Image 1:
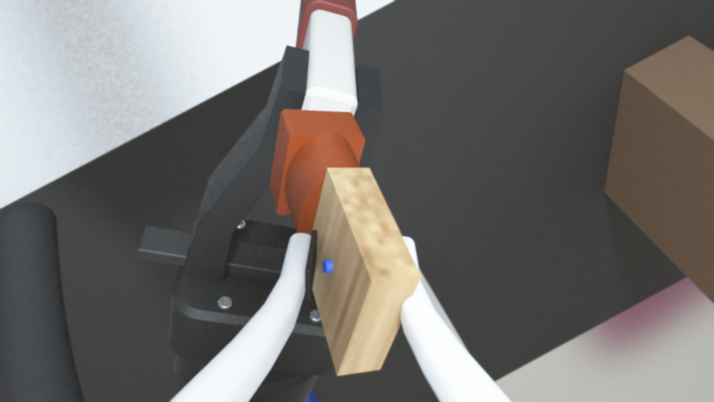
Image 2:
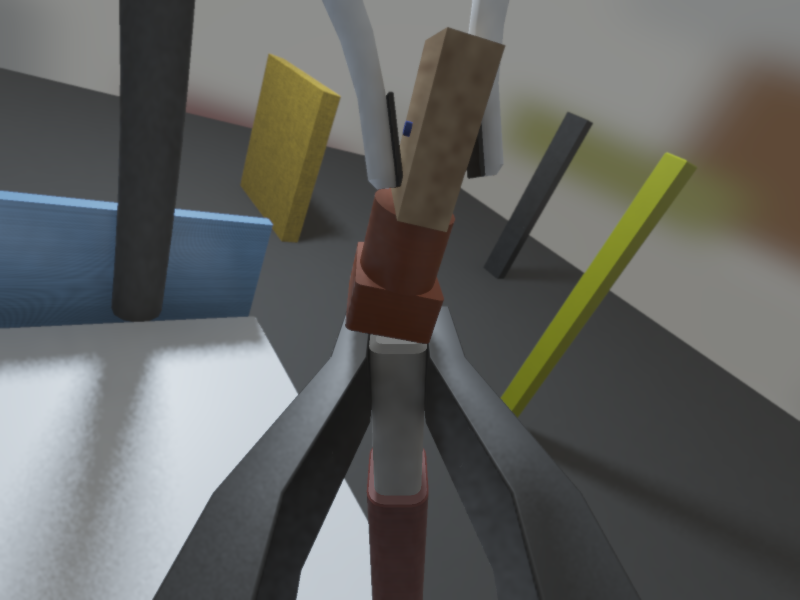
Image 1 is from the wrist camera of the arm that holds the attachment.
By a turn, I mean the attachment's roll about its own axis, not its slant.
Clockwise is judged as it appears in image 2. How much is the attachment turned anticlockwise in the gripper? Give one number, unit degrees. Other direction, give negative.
-12
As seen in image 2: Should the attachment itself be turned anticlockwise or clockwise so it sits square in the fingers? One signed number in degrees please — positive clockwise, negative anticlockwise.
-12
